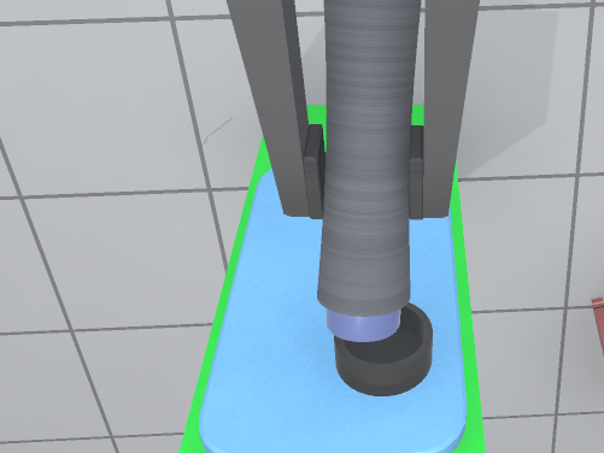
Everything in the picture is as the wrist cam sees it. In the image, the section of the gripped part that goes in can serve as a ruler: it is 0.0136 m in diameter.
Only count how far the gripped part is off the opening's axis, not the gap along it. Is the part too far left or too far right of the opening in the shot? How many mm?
Left, 4 mm
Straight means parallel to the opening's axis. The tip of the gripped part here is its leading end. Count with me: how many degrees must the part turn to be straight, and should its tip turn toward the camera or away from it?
17 degrees, away from the camera.
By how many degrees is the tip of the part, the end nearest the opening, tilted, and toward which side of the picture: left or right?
3° to the left
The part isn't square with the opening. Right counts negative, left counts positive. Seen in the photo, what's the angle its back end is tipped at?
-3°
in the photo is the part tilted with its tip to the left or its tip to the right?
left
